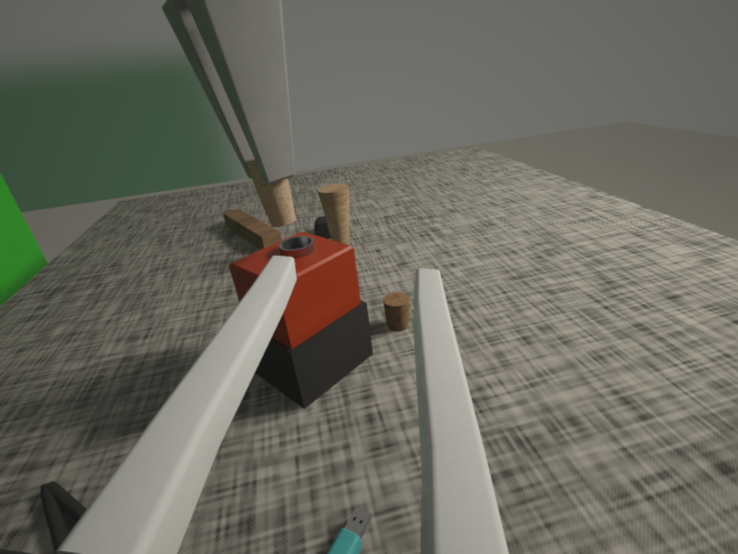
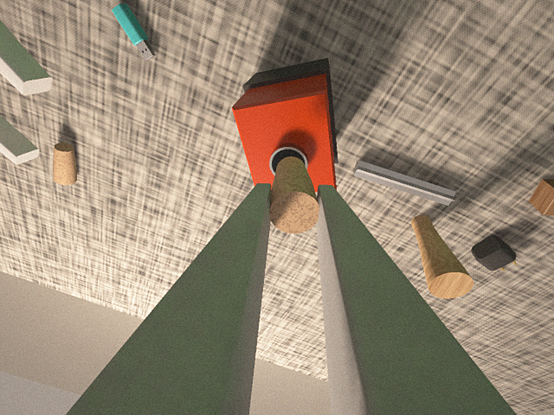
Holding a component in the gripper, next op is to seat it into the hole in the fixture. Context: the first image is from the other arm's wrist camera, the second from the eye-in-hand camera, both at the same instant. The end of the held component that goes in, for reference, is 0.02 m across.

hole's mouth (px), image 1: x=296, y=242
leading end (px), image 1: x=283, y=222
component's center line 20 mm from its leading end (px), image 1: x=274, y=192
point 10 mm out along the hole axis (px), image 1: x=293, y=228
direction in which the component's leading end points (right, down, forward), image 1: [0.21, 0.90, 0.39]
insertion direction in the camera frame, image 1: [0.10, 0.88, 0.46]
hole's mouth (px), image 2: x=288, y=164
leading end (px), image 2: x=290, y=170
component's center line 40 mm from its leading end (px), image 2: x=294, y=210
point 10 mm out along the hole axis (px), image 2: x=286, y=172
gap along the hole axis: 14.9 mm
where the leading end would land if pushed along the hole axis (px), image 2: x=293, y=158
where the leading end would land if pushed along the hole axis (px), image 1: x=288, y=243
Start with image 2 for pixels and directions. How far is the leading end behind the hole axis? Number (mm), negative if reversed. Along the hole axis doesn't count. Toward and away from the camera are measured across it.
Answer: -4.8
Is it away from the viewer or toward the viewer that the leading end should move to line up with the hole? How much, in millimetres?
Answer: away, 4.8 mm
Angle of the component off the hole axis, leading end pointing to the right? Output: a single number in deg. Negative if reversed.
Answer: -6
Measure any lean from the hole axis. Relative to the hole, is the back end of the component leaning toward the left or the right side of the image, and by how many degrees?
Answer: Toward the right side, 6 degrees
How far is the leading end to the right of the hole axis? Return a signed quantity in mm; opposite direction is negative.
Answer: 2.0
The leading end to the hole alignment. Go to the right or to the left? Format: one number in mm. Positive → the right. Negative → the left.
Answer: -2.0
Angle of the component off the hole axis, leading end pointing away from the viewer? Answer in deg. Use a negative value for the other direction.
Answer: 4
